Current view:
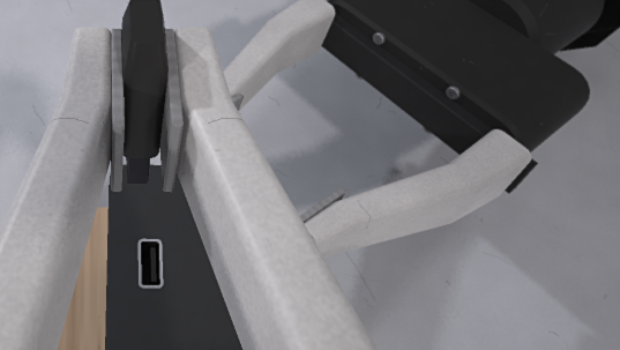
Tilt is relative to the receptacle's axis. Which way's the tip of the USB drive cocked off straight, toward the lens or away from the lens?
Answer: Toward
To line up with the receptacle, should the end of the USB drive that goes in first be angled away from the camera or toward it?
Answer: away
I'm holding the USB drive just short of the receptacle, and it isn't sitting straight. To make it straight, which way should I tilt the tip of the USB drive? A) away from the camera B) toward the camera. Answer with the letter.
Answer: A
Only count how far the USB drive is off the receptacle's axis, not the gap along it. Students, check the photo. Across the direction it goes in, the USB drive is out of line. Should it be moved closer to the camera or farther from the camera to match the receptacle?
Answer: Farther
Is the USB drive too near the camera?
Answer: Yes
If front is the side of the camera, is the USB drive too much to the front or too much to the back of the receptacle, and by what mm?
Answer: Too much to the front, 1 mm.
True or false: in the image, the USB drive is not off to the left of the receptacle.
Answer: False
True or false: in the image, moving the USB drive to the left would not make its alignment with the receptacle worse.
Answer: False
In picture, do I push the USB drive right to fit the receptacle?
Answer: Yes
